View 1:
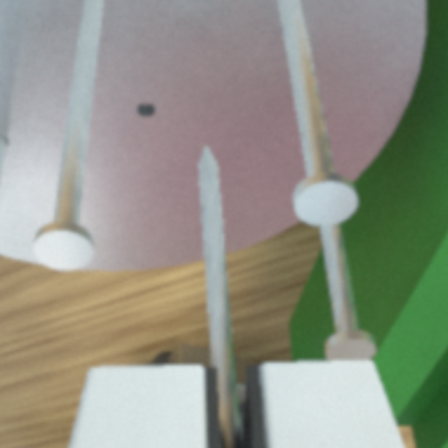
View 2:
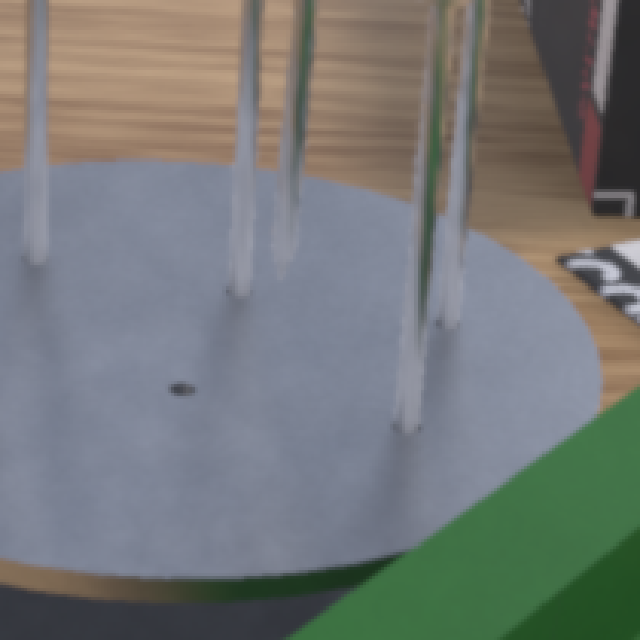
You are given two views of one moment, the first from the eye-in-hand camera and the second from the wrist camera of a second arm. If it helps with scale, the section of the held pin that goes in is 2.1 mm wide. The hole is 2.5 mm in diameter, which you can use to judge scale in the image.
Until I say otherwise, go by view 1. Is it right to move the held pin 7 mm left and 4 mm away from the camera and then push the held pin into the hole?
Yes. It's already straight, so go ahead.
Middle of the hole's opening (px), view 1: (146, 109)
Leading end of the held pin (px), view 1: (206, 147)
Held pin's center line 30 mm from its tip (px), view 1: (223, 364)
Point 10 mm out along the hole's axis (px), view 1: (144, 163)
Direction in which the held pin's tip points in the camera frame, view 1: [-0.05, -0.77, 0.64]
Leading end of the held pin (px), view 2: (281, 279)
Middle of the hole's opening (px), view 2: (182, 389)
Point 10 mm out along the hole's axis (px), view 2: (185, 289)
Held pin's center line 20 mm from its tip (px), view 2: (300, 64)
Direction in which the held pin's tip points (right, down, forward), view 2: [-0.09, 0.87, 0.49]
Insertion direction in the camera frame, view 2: [-0.06, 0.86, 0.50]
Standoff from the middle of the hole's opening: 11 mm
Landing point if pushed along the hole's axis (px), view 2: (274, 394)
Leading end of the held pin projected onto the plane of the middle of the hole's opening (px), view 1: (203, 85)
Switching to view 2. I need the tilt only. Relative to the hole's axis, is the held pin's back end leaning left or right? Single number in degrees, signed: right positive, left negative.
2
